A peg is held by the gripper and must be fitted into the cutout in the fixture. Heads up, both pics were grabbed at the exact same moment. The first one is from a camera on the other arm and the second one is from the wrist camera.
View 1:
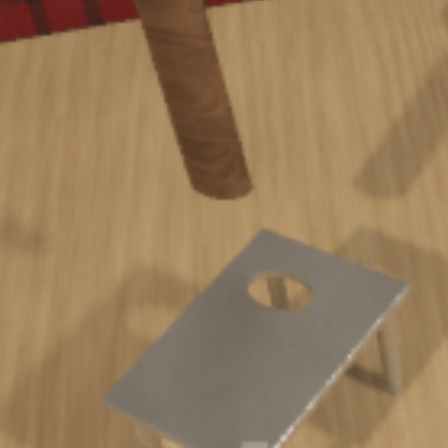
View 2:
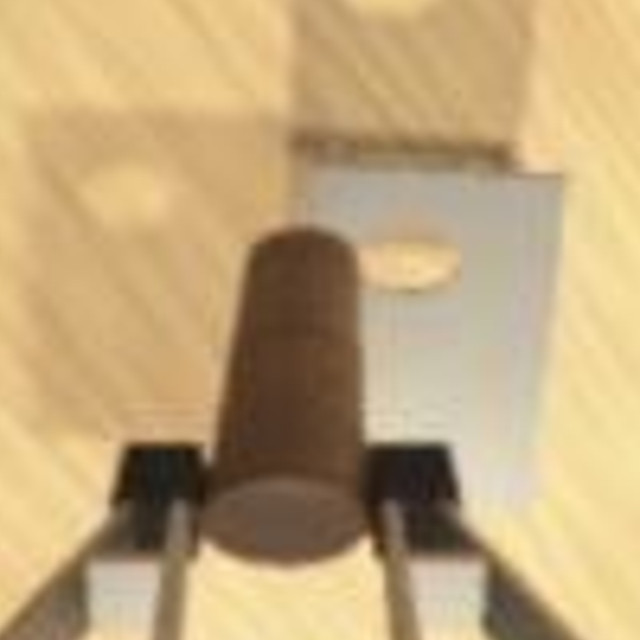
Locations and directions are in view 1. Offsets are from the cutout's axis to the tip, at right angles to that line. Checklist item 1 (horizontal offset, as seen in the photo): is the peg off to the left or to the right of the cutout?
Left
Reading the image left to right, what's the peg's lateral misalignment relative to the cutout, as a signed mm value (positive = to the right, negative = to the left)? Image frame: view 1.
-8 mm
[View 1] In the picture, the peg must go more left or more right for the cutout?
More right
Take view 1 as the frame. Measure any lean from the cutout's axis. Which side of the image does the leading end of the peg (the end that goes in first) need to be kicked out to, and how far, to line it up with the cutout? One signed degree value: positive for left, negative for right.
2.2°
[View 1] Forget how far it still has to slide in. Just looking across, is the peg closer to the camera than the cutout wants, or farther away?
farther away
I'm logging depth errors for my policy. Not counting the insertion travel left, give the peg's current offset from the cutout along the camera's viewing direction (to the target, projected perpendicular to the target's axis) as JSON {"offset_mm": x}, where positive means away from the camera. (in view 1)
{"offset_mm": 19}
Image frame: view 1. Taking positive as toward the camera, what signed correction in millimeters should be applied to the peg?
+19 mm
